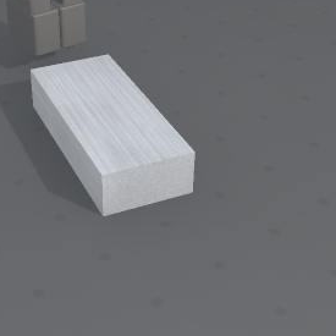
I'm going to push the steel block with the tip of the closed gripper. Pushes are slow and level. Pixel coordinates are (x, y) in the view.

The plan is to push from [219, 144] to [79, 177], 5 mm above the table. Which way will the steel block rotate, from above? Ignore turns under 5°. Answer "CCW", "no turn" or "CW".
CW
